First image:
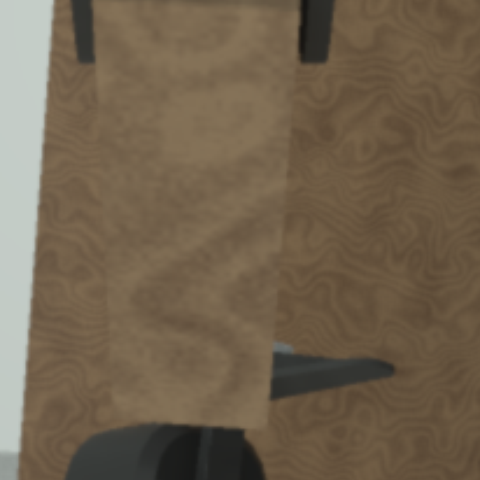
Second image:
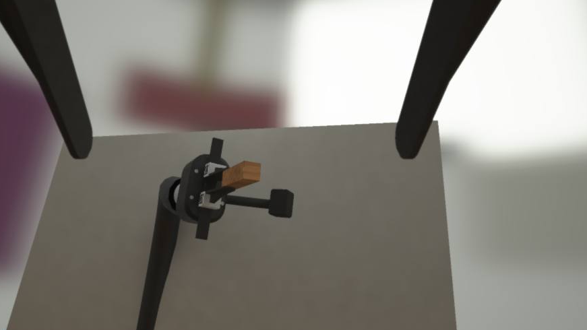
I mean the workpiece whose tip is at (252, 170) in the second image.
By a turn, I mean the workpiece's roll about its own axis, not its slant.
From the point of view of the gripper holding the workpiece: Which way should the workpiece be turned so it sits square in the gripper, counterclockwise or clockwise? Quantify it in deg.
Counterclockwise, 4.0°
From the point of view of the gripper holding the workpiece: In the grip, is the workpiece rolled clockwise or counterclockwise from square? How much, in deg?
Clockwise, 4.0°
